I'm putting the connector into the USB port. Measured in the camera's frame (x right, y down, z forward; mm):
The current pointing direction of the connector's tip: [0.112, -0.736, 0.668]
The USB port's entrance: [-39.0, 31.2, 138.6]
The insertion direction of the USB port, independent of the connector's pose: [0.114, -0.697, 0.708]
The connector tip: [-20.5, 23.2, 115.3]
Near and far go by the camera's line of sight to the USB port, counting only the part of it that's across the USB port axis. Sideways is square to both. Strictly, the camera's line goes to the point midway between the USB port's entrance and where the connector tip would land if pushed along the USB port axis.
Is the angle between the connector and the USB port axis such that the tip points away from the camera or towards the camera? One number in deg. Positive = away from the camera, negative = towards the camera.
-3.0
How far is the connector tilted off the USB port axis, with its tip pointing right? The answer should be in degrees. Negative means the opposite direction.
-1.1
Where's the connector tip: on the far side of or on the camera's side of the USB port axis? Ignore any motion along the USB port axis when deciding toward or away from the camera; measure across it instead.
Camera's side
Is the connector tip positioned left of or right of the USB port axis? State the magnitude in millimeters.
11.4 mm right
